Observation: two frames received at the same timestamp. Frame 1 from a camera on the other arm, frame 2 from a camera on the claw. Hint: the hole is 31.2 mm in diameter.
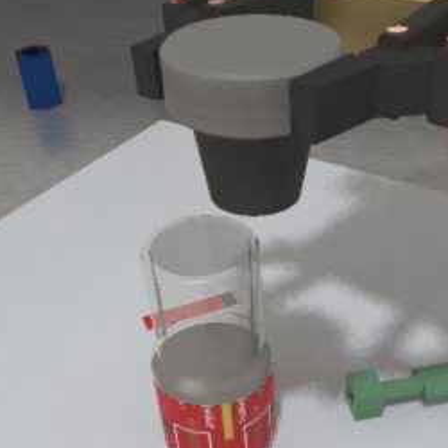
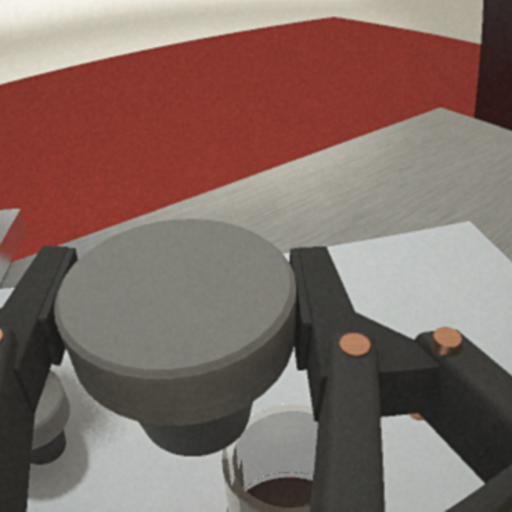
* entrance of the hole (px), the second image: [292, 456]
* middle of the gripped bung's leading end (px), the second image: [195, 411]

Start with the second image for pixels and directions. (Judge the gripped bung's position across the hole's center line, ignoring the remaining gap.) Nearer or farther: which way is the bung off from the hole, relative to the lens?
Nearer

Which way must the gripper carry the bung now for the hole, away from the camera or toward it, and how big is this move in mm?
Away from the camera, 1.6 mm.
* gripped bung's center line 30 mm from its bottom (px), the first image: [252, 78]
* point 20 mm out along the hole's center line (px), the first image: [193, 187]
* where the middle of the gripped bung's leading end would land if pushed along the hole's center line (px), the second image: [206, 467]
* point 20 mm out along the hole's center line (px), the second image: [294, 412]
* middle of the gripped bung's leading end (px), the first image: [255, 193]

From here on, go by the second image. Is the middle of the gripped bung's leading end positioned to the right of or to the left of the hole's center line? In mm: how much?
left, 22.3 mm

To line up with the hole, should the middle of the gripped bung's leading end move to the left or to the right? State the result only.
right
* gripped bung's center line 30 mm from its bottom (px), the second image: [178, 315]
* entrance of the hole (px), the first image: [199, 246]
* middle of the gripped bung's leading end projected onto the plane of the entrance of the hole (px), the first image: [258, 269]
